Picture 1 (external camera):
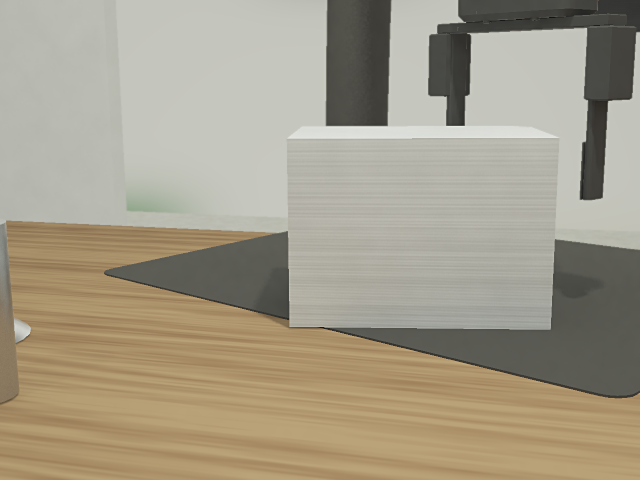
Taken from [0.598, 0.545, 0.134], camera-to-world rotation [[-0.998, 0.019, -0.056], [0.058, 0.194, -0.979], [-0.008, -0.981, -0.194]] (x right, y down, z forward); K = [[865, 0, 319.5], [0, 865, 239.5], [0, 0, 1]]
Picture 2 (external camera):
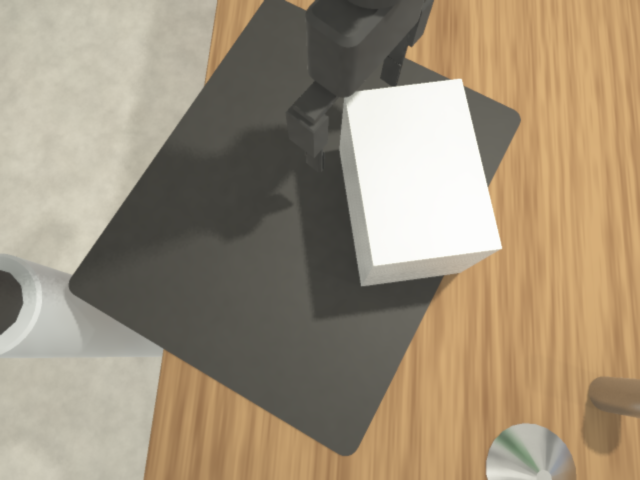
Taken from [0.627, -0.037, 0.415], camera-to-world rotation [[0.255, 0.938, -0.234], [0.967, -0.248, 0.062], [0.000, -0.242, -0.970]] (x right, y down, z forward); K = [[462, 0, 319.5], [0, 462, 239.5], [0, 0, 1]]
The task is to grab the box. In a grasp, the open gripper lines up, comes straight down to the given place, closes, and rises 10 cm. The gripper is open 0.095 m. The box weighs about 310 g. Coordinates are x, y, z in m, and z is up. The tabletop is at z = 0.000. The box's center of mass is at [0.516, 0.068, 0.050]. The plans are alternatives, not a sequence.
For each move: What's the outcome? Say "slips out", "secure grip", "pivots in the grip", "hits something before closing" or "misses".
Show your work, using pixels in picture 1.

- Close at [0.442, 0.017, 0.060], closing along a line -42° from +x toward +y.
Open fingertips: [453, 181] and [594, 193]
Their height above the table: 0.060 m
Way in: clear.
Between the pads: nothing. They close 0.004 m to the side of it.
Answer: misses

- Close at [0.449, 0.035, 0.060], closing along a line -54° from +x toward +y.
Open fingertips: [458, 184] and [586, 200]
Their height above the table: 0.060 m
Way in: clear.
The fingers overlap it by 0.039 m from their tips.
They meet a corner or a slope.
That's too steep for friction to hold.
Answer: slips out
